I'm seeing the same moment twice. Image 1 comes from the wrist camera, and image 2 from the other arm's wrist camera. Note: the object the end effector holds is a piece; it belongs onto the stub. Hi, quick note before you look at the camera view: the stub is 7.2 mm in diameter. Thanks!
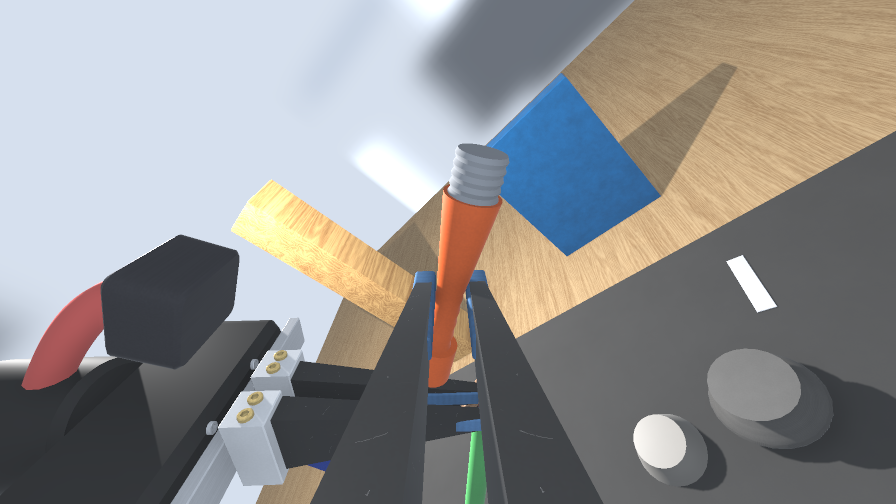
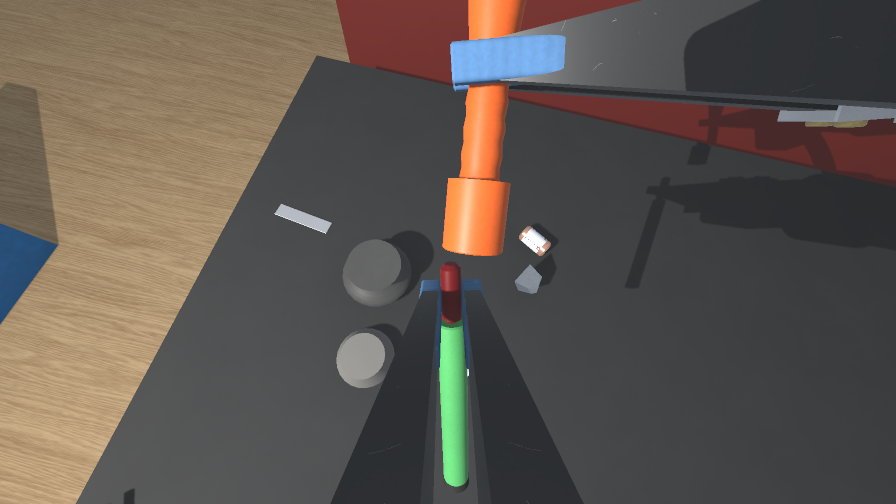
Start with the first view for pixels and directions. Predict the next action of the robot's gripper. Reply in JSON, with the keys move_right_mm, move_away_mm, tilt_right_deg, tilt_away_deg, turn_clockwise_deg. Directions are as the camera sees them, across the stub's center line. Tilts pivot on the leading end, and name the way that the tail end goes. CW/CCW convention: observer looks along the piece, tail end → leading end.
{"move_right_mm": 24.6, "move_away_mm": 8.7, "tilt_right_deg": -9, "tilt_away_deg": 5, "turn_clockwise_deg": 0}
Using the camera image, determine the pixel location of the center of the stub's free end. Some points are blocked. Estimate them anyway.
[488, 384]
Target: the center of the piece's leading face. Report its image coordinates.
[431, 372]
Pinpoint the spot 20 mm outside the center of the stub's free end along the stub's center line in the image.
[492, 349]
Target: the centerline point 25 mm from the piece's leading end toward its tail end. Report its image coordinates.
[441, 327]
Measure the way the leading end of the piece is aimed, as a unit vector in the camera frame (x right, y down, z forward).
[-0.18, 0.84, 0.51]
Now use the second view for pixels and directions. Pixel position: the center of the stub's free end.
[450, 263]
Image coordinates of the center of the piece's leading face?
[472, 249]
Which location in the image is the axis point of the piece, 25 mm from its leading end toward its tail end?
[482, 146]
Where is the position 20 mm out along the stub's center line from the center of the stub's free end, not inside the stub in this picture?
[448, 204]
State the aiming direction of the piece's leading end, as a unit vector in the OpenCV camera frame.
[-0.08, 0.98, 0.18]
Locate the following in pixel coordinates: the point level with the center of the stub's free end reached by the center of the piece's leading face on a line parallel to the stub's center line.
[472, 296]
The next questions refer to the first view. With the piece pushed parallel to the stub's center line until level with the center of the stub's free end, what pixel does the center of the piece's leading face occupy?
[430, 395]
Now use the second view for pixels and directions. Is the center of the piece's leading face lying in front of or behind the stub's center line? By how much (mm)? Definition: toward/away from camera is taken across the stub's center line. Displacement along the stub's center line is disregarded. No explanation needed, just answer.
25 mm in front
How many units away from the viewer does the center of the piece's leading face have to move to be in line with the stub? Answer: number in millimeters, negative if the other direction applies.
25
